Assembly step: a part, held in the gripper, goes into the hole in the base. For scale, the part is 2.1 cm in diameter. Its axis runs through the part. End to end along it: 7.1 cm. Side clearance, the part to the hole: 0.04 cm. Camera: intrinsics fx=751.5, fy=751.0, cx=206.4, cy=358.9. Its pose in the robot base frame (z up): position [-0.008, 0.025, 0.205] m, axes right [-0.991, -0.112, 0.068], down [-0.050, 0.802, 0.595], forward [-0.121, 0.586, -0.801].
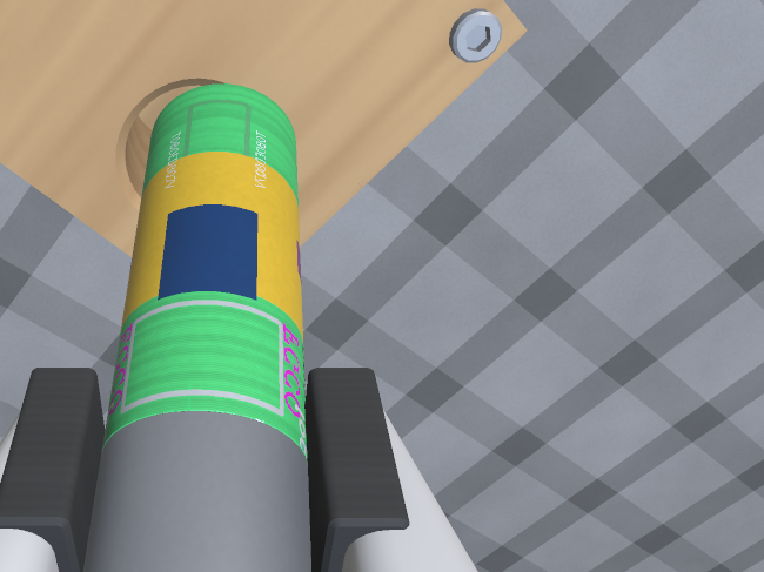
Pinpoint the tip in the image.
(223, 147)
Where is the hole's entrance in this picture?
(196, 161)
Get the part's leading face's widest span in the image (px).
145 px
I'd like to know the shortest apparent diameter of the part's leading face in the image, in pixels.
120 px
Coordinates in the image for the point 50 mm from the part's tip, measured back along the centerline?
(205, 444)
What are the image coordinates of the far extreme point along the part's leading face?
(235, 202)
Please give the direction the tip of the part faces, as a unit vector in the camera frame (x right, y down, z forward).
[0.05, -0.79, 0.61]
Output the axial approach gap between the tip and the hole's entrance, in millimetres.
4.4 mm
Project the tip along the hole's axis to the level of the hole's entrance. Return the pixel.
(220, 136)
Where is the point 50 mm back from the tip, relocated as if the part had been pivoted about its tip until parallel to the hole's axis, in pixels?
(269, 348)
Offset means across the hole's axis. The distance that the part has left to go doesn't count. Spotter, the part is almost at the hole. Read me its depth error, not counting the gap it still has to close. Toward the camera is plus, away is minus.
+3.0 mm
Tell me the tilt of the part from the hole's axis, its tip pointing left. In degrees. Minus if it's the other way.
-9
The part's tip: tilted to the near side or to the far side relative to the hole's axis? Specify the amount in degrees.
near side, 15 degrees
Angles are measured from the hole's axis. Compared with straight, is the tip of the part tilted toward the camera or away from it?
The tip is tilted 15° toward the camera.
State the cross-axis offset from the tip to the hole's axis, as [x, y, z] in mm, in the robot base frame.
[3.2, 4.1, 0.0]
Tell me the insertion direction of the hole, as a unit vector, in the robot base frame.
[0.00, 0.00, -1.00]
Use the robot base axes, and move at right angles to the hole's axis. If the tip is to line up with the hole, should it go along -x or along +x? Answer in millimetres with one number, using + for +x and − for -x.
3.2
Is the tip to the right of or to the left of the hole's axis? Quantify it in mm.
right, 4.2 mm
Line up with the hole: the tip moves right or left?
left
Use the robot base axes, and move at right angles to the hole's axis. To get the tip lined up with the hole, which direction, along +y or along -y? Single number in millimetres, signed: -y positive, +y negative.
-4.1
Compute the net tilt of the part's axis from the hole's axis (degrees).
17 degrees
